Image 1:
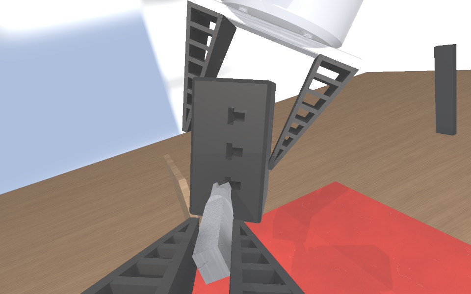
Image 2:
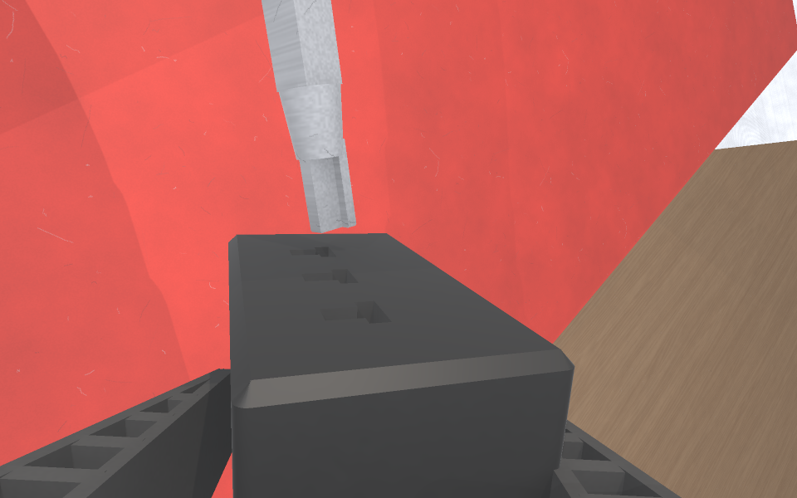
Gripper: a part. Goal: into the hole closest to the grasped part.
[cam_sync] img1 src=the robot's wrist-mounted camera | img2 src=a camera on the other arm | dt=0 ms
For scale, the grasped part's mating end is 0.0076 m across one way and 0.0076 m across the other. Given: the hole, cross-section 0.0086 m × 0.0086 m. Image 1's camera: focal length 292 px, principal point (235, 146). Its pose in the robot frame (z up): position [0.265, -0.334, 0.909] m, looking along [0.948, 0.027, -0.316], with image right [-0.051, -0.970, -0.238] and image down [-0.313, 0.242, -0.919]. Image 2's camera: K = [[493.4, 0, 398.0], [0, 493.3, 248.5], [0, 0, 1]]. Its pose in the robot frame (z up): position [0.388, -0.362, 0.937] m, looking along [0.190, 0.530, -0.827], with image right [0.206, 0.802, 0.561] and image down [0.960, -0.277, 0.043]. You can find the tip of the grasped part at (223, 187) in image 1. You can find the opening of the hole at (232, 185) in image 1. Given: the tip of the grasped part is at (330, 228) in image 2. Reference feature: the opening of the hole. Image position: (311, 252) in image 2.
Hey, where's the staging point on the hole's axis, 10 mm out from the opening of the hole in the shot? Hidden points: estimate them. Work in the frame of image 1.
(228, 191)

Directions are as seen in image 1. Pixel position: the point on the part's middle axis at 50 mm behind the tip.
(215, 237)

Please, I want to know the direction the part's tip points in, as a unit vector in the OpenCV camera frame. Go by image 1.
[0.01, -0.21, 0.98]

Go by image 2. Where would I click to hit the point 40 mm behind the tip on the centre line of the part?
(298, 18)

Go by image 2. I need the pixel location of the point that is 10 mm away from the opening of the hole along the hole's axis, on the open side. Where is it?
(312, 203)

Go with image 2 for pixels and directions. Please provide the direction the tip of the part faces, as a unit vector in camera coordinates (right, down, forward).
[0.11, 0.96, 0.27]

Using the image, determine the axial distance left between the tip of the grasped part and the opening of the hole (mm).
5.0 mm

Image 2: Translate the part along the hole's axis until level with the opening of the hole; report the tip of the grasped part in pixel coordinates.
(330, 251)

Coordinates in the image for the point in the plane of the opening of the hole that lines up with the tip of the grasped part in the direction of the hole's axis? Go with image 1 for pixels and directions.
(225, 184)

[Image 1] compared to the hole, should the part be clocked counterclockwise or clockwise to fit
clockwise

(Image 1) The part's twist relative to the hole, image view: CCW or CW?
CCW

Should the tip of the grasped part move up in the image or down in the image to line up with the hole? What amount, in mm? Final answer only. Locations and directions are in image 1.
Down, 0.3 mm

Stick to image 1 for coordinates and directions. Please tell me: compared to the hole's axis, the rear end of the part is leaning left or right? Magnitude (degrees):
Right, 10 degrees

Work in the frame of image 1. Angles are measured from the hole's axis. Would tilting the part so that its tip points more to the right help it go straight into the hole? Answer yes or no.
yes
